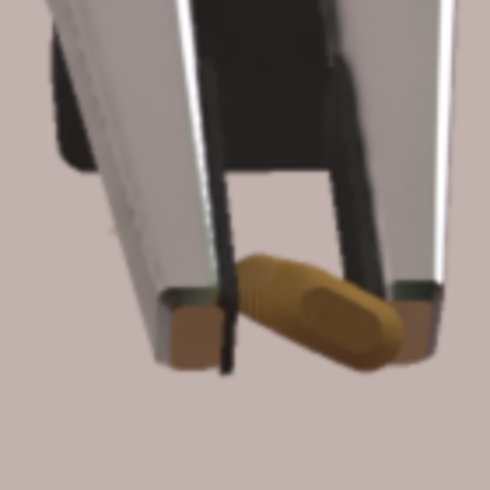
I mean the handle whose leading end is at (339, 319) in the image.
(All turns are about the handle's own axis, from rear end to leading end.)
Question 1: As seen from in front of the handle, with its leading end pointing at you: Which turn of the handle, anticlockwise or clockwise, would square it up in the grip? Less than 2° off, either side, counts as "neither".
anticlockwise
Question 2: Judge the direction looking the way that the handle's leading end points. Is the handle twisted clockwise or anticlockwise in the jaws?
anticlockwise
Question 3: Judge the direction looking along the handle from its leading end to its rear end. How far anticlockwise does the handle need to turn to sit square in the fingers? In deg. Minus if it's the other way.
30
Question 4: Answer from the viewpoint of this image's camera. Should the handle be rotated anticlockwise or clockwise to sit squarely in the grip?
anticlockwise
